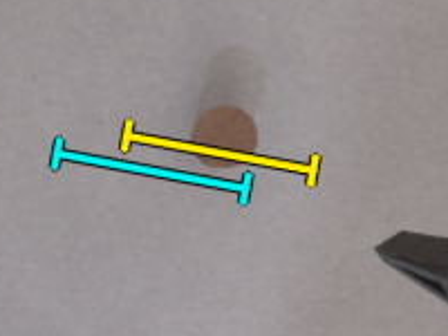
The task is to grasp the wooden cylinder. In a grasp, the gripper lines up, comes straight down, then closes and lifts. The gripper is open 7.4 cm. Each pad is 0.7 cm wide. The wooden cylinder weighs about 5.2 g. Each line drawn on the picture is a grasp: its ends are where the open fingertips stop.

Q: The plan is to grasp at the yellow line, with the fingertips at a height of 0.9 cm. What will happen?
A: It's held firmly, and lifts cleanly.
